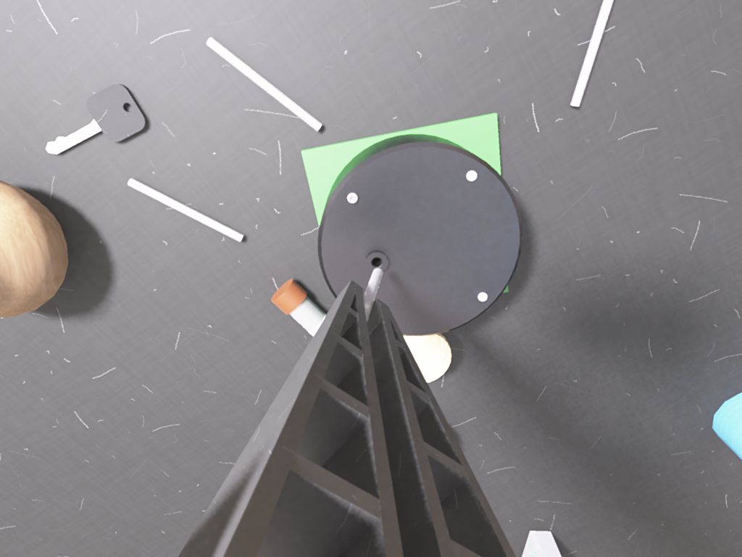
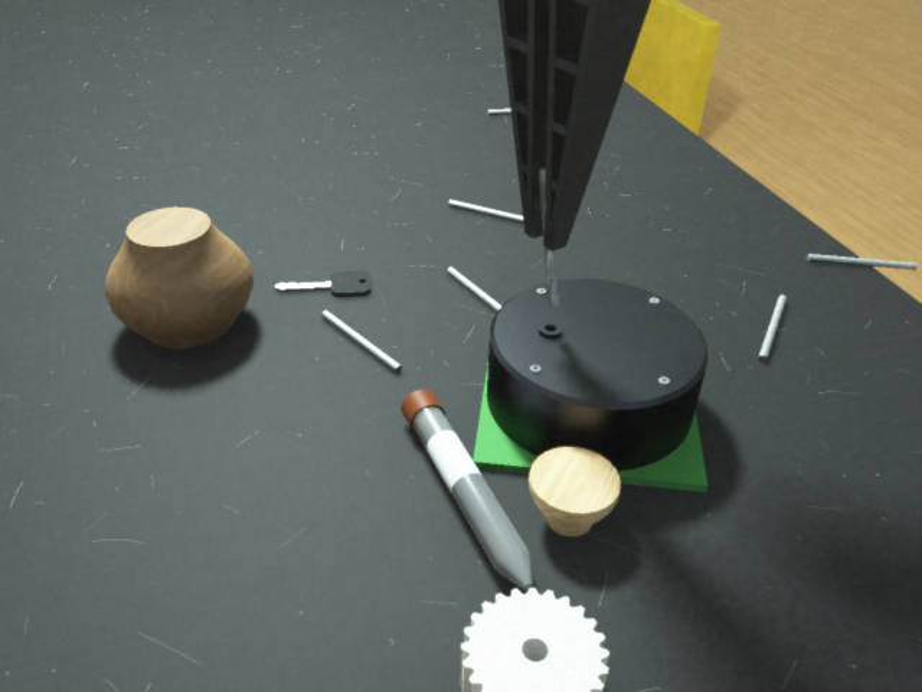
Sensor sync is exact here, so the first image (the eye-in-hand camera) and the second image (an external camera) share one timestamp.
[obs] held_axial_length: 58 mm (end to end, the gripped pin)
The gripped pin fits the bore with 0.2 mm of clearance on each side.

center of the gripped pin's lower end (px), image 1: (378, 272)
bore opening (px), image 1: (376, 262)
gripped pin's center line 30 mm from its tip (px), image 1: (367, 302)
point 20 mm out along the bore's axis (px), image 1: (378, 281)
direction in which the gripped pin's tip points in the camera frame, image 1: [0.14, -0.36, 0.92]
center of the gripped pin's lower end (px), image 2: (553, 304)
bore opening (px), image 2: (550, 327)
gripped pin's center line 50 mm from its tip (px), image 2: (545, 188)
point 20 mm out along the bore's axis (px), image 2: (555, 287)
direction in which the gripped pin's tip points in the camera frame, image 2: [0.13, 0.84, 0.53]
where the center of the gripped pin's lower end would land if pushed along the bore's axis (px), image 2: (550, 327)
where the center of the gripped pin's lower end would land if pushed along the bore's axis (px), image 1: (377, 262)

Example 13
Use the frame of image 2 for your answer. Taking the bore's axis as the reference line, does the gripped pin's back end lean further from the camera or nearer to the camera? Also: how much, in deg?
further, 3°

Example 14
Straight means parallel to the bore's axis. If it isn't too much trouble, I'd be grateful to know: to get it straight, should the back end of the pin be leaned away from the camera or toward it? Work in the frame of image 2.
Toward

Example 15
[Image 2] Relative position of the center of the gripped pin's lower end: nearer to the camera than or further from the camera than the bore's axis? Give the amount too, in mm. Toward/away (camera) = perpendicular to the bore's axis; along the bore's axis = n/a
0 mm
